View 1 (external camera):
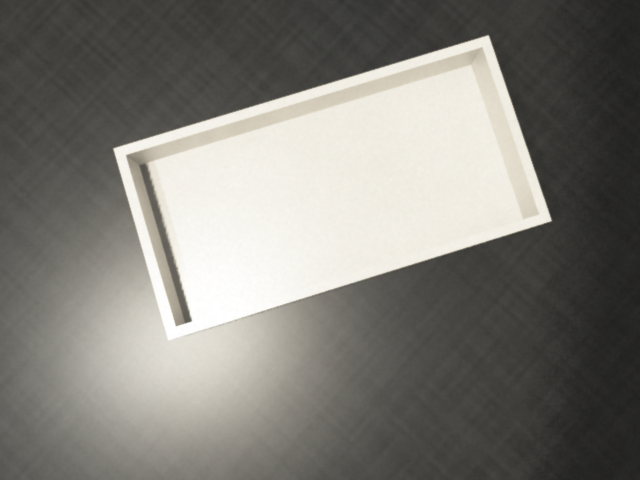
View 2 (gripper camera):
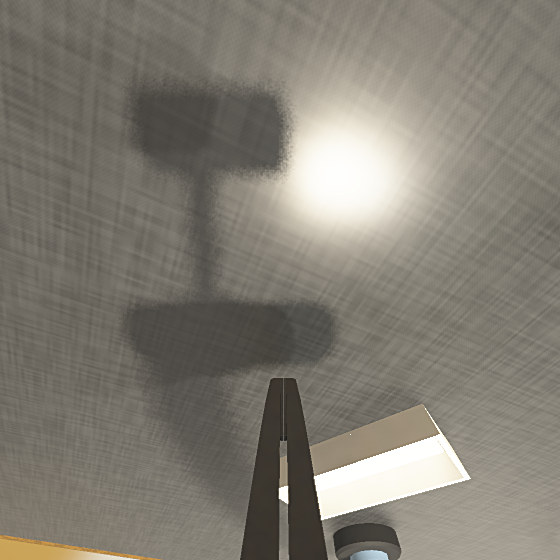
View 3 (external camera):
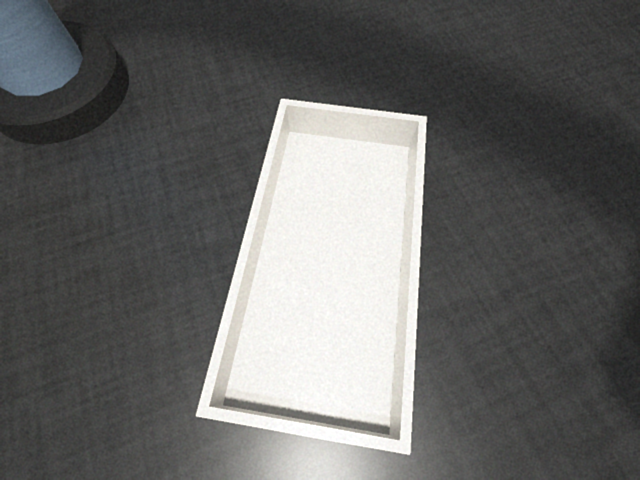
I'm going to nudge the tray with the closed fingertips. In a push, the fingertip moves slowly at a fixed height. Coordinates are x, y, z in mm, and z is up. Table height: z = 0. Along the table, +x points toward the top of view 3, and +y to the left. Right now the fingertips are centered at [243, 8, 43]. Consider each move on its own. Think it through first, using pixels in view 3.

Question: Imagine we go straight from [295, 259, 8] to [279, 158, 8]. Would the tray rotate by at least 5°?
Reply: Center of mass: [330, 253]
Path: [173, 261] to [373, 292]
Looking along the push, its line passes 18 mm right of the center of mass.
Pushing on the right turns it counterclockwise.
Answer: Yes.

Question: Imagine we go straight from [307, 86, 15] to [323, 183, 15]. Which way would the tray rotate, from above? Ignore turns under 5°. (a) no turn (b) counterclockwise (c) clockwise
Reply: Center of mass: [330, 253]
Path: [513, 234] to [323, 207]
Looking along the push, its line passes 22 mm right of the center of mass.
Pushing on the right turns it counterclockwise.
Answer: b

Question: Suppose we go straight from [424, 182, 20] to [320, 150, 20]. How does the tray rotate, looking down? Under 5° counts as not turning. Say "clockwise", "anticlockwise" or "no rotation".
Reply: Center of mass: [330, 253]
Path: [323, 61] to [387, 207]
Looking along the push, its line passes 33 mm left of the center of mass.
Pushing on the left turns it clockwise.
Answer: clockwise

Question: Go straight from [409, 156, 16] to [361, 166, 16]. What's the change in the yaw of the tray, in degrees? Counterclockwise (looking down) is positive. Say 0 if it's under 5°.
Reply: Center of mass: [330, 253]
Path: [366, 84] to [352, 147]
The line of the push goes through the center of mass.
That leaves almost no lever to turn it.
Answer: 0

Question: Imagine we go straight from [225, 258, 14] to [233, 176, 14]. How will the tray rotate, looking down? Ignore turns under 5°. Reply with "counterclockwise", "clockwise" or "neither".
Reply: Center of mass: [330, 253]
Path: [143, 415] to [340, 393]
Looking along the push, its line passes 67 mm right of the center of mass.
Pushing on the right turns it counterclockwise.
Answer: counterclockwise

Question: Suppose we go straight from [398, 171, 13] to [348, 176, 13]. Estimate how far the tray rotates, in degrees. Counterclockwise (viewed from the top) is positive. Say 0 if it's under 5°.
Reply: Center of mass: [330, 253]
Path: [342, 102] to [335, 169]
Looking along the push, its line passes 2 mm right of the center of mass.
That leaves almost no lever to turn it.
Answer: 0
